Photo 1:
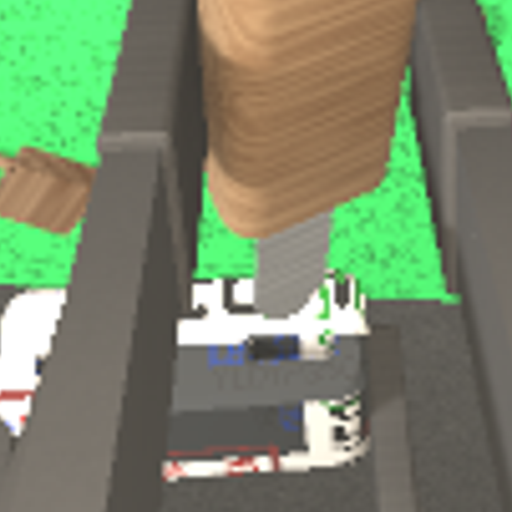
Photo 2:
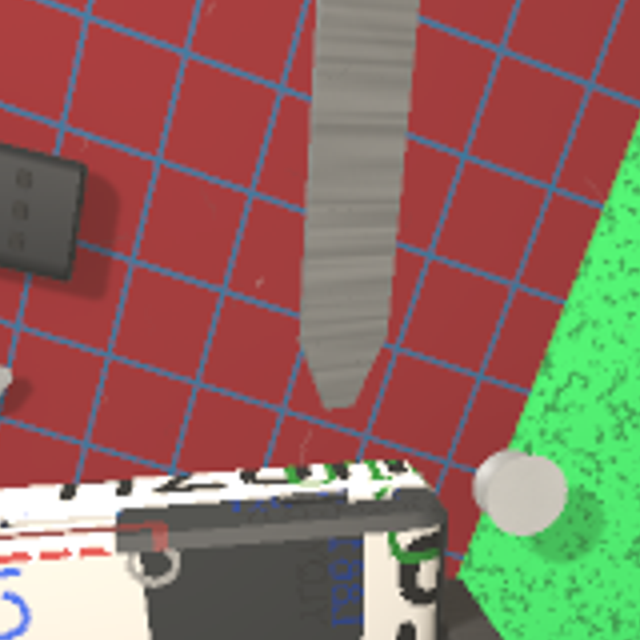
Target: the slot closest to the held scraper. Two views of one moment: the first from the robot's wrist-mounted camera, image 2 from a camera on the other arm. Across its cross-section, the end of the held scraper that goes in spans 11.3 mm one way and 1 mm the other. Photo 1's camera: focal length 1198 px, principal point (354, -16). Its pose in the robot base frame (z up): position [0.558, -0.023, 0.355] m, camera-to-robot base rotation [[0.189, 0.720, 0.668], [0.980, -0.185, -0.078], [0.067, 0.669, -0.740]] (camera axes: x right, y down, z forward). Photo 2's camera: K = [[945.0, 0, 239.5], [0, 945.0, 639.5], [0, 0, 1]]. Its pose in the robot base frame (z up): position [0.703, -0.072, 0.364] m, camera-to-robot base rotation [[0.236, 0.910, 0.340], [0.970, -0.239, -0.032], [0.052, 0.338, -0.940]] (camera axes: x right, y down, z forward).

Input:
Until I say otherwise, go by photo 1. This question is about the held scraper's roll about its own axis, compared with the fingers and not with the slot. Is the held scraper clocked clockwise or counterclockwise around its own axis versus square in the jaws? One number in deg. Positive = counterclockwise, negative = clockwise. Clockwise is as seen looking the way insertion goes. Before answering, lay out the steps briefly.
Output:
Across its tip, its midline runs from (277, 321) to (298, 312)
Square in the fingers, that would run from (276, 317) to (299, 316)
So it's rolled about 24° counterclockwise
Final answer: 24
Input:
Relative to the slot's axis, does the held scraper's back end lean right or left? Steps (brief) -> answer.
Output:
Tip at (288, 317)
50 mm back along its center line: (299, 154)
If it were straight, that would be at (266, 154)
The difference has a component of 32.8 px right
At about 8.09 px/mm, that's 32.8 / 8.09 = 4.1 mm
Its back end leans asin(4.1 / 50) = 5° that way, so its tip points left
Final answer: Right
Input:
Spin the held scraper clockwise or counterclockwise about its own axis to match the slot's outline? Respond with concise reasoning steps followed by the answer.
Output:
Across its tip, its midline runs from (277, 321) to (298, 312)
Matched to the slot, that would run from (276, 317) to (299, 316)
So it's rolled about 24° counterclockwise
Final answer: Clockwise
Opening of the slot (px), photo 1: (291, 345)
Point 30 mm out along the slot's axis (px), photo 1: (281, 265)
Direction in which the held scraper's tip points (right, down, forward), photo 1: [-0.07, 0.62, 0.78]
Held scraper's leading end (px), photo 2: (338, 407)
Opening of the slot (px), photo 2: (339, 495)
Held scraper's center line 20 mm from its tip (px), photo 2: (352, 223)
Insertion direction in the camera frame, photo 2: [0.06, 0.87, 0.49]
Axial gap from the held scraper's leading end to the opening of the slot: 10.9 mm
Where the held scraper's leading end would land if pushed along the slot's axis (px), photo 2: (339, 494)
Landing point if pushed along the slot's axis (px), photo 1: (291, 343)
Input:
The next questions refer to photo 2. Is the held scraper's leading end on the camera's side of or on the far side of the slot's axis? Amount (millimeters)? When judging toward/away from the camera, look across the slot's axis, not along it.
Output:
Far side, 0.3 mm
